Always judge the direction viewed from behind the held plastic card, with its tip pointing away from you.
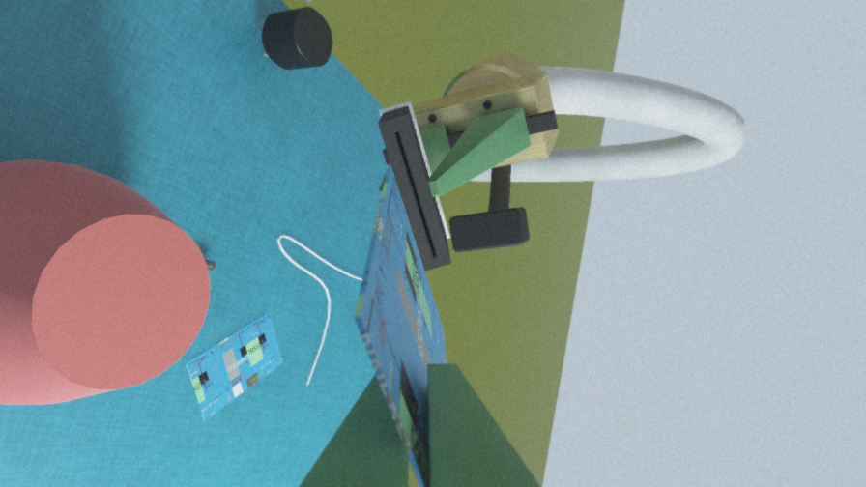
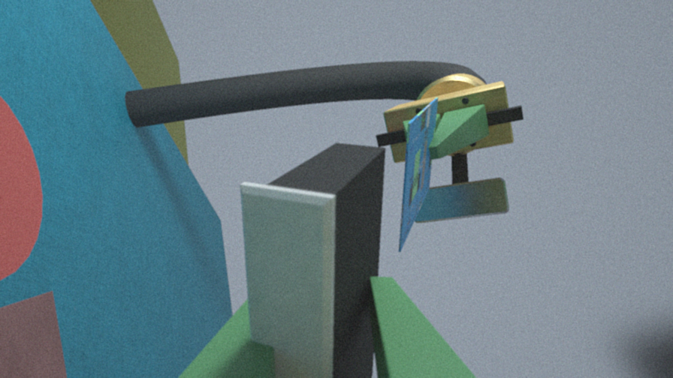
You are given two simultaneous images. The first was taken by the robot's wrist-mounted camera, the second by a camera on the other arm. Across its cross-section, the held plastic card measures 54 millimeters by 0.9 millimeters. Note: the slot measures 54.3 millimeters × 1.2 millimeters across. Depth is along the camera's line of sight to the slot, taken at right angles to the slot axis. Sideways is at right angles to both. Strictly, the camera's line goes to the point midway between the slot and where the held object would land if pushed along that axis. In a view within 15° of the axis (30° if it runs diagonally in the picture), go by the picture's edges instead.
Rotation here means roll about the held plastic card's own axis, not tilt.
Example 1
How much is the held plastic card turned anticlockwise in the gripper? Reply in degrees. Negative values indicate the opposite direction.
16
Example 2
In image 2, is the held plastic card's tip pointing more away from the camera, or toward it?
toward
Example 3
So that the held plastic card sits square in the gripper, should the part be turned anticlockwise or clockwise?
clockwise
